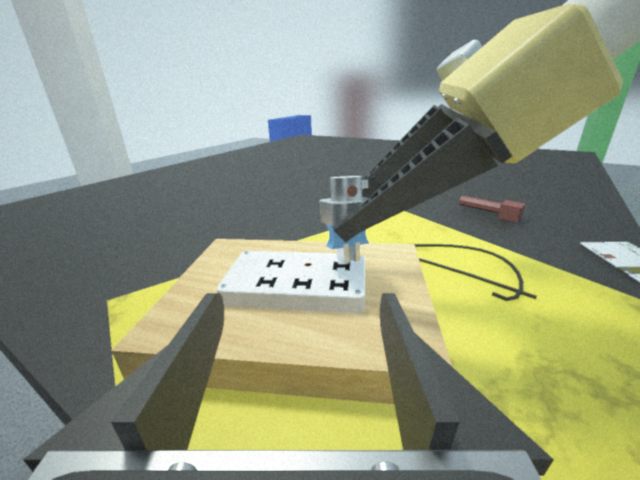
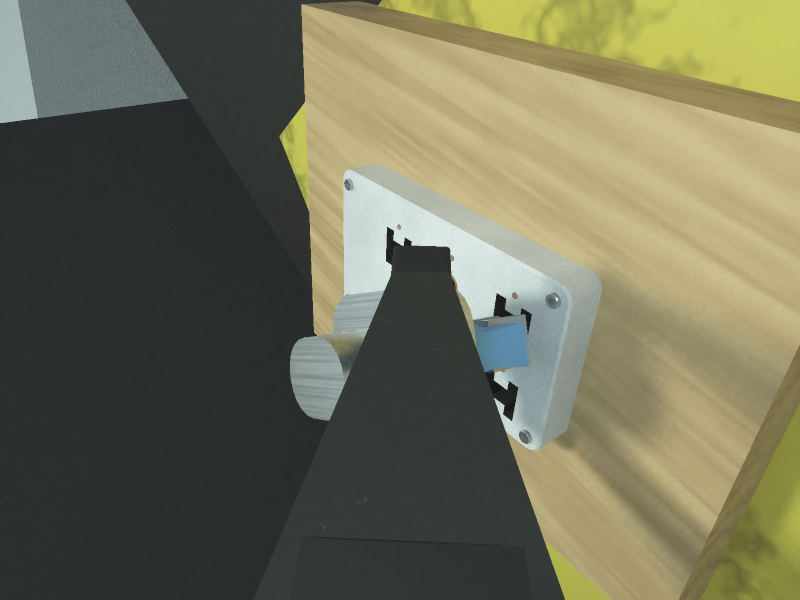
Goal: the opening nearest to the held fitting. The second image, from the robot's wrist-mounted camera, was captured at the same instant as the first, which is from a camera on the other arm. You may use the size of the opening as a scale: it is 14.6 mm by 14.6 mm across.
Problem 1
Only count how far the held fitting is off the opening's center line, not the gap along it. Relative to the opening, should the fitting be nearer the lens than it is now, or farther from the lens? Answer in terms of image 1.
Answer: Farther

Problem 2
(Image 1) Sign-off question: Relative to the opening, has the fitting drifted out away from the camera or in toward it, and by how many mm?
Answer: In toward the camera, 0.7 mm

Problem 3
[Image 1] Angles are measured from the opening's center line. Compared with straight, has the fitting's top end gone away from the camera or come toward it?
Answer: Away

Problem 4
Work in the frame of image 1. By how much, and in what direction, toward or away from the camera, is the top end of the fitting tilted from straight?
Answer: 12° away from the camera

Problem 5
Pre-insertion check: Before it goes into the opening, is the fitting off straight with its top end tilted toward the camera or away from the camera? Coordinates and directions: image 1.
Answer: Its top end is tilted 12° away from the camera.

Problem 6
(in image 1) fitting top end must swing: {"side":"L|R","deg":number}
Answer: {"side":"R","deg":2}

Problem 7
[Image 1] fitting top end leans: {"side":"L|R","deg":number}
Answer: {"side":"L","deg":2}

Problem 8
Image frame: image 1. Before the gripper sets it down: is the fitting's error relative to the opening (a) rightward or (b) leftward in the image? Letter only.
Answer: a

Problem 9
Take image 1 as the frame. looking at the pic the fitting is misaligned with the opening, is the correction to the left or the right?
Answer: to the left

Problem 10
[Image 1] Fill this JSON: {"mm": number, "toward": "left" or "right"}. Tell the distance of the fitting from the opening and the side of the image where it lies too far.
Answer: {"mm": 5.6, "toward": "right"}
